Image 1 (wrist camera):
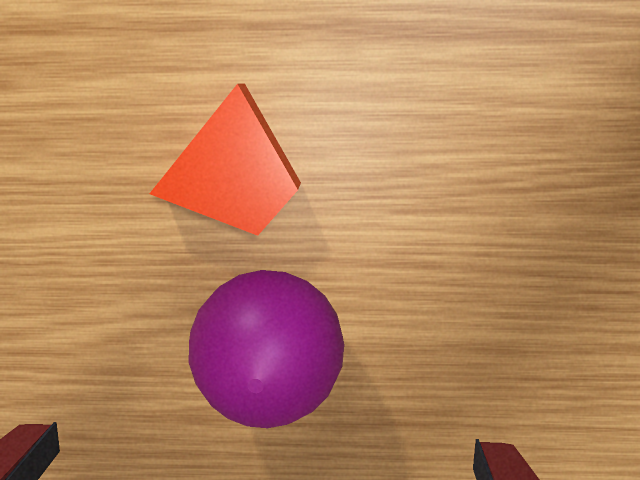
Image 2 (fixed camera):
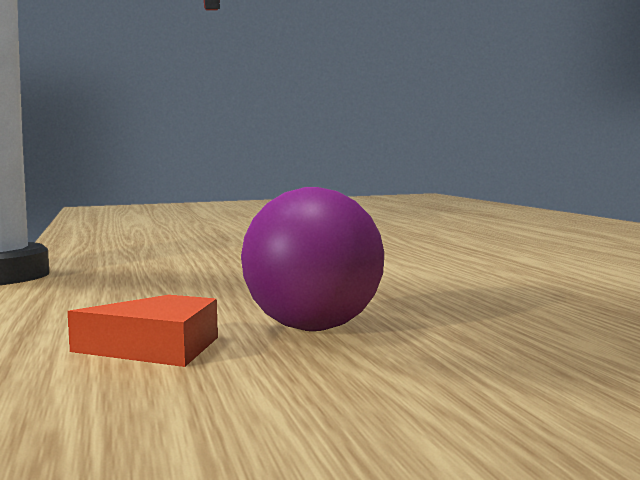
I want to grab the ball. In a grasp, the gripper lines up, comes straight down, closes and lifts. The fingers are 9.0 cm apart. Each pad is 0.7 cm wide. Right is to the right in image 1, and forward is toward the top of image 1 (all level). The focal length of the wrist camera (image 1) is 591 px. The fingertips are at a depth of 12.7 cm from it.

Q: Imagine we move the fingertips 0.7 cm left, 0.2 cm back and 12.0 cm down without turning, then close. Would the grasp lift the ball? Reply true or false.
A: false

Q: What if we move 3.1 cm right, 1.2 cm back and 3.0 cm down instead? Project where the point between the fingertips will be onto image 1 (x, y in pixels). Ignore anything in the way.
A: (394, 419)

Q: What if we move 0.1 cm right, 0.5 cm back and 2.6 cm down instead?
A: (279, 402)
